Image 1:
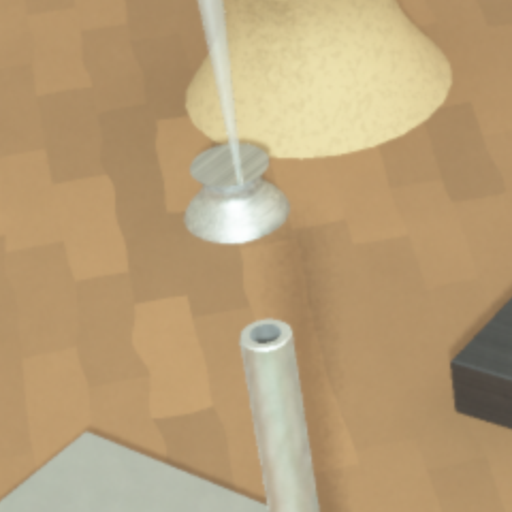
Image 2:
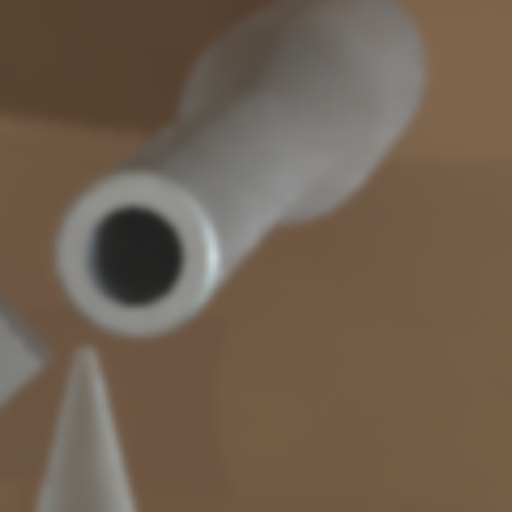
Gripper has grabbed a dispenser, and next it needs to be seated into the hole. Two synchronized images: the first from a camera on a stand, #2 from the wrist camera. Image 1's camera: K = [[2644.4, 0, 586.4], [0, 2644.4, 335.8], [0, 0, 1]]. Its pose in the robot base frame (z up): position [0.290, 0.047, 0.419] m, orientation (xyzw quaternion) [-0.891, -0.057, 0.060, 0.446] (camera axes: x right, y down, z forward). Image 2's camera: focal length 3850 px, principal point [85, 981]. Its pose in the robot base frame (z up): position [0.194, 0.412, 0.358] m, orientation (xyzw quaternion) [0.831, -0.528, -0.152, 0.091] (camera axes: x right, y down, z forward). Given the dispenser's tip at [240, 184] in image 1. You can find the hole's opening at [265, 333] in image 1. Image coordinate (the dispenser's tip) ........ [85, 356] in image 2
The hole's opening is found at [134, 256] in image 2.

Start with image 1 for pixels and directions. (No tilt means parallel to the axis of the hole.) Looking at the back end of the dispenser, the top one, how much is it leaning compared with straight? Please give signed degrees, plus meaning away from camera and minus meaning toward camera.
-9°
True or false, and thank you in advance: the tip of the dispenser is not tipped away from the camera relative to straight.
False
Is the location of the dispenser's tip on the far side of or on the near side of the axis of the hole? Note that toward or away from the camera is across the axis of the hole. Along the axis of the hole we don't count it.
near side
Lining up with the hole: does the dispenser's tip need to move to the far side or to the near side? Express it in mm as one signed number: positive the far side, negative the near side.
2.6
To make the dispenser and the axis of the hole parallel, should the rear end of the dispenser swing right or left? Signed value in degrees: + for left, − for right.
0
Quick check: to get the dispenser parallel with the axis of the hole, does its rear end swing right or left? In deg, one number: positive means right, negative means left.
0
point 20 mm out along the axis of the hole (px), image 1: [251, 246]
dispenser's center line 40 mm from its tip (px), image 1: [212, 8]
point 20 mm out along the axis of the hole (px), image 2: [82, 305]
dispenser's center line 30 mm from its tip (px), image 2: [85, 473]
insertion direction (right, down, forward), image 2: [0.16, -0.31, 0.94]
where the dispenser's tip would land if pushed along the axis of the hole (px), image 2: [177, 263]
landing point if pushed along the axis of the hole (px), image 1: [265, 341]
